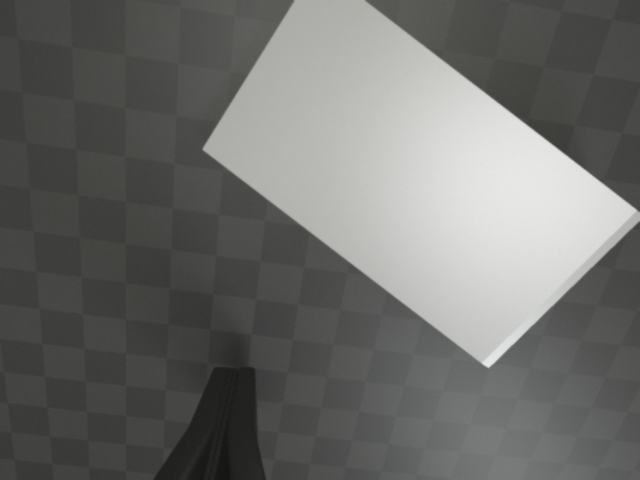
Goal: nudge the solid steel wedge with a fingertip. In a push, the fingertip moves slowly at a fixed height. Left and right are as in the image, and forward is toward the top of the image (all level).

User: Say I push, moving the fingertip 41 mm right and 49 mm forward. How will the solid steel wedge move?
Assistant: It slides along with almost no turn.
